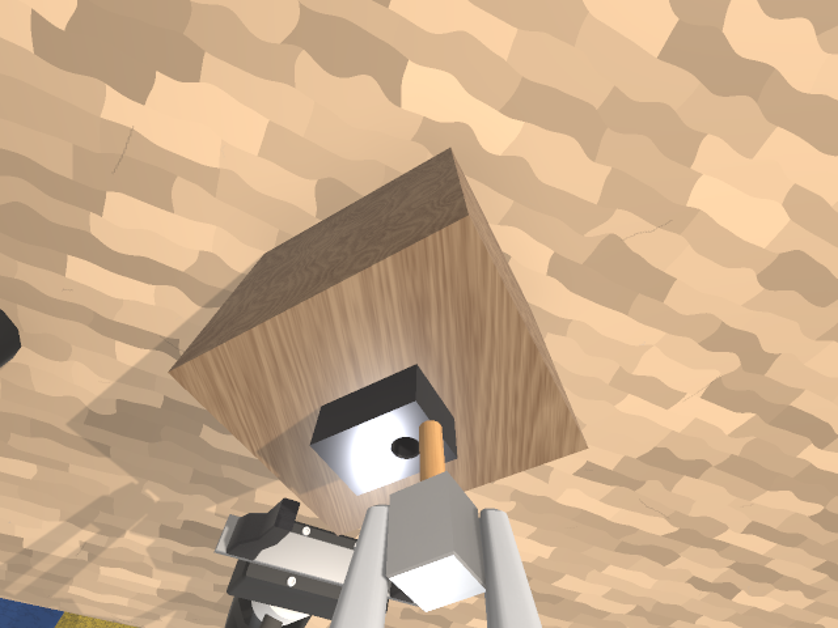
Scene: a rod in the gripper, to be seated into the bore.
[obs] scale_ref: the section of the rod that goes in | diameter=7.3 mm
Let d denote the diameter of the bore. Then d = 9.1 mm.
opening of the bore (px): [406, 448]
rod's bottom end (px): [430, 428]
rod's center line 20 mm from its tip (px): [433, 479]
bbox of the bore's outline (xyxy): [392, 438, 419, 457]
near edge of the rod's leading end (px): [430, 419]
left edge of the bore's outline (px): [392, 447]
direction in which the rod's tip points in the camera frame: [-0.02, -0.49, 0.87]
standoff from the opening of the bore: 1.3 mm
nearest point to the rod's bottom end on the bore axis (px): [406, 451]
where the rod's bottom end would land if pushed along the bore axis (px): [430, 425]
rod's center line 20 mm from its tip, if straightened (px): [430, 479]
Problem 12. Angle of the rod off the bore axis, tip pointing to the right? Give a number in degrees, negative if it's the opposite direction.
-2
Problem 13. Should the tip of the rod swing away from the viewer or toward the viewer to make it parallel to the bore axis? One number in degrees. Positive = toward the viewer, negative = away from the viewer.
1
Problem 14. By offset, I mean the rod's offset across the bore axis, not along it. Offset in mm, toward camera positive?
10.5 mm
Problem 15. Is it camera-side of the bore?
Yes.
